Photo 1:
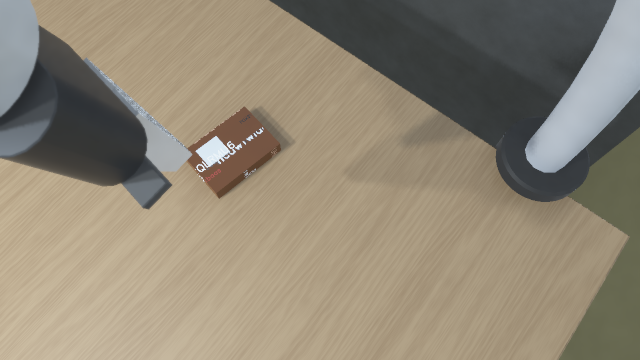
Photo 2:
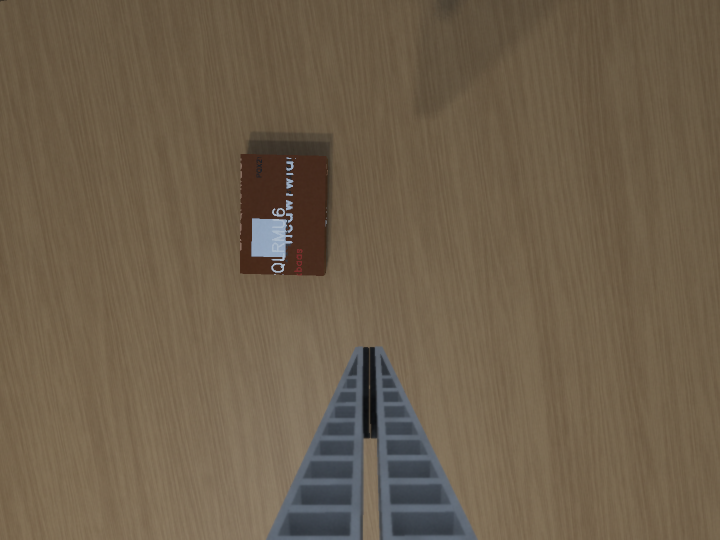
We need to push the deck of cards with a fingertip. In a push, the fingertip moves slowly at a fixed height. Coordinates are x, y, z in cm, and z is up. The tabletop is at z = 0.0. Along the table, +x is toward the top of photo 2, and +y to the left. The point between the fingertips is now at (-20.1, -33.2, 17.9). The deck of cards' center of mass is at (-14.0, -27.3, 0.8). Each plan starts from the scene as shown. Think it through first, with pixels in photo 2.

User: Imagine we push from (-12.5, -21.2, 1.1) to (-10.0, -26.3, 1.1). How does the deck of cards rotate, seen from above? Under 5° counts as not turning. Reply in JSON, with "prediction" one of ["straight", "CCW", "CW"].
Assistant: Center of mass: (284, 215)
Path: (197, 193) to (269, 156)
Looking along the push, its line passes 4.1 cm left of the center of mass.
Pushing on the left turns it clockwise.
Answer: {"prediction": "CW"}

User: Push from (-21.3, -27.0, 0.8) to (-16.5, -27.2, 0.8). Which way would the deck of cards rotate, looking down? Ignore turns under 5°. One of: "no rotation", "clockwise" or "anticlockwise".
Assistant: Center of mass: (284, 215)
Path: (282, 316) to (283, 250)
The line of the push goes through the center of mass.
That leaves almost no lever to turn it.
Answer: no rotation

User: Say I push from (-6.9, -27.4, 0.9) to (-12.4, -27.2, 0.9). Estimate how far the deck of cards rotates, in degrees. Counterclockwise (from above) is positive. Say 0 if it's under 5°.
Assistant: Center of mass: (284, 215)
Path: (284, 112) to (283, 192)
Looking along the push, its line passes 0.1 cm right of the center of mass.
That leaves almost no lever to turn it.
Answer: 0

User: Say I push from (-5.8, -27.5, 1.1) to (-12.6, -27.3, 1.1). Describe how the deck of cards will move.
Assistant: Center of mass: (284, 215)
Path: (285, 95) to (283, 194)
The line of the push goes through the center of mass.
That leaves almost no lever to turn it.
Answer: It slides along with almost no turn.

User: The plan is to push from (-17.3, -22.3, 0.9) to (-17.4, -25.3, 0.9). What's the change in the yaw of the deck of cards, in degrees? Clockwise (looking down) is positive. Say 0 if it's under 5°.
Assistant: Center of mass: (284, 215)
Path: (215, 261) to (257, 262)
Looking along the push, its line passes 3.4 cm right of the center of mass.
Pushing on the right turns it counterclockwise.
Answer: -15

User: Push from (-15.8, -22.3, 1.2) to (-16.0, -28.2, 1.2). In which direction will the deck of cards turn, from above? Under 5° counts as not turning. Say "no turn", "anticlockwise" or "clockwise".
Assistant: Center of mass: (284, 215)
Path: (213, 241) to (297, 243)
Looking along the push, its line passes 1.9 cm right of the center of mass.
Pushing on the right turns it counterclockwise.
Answer: anticlockwise
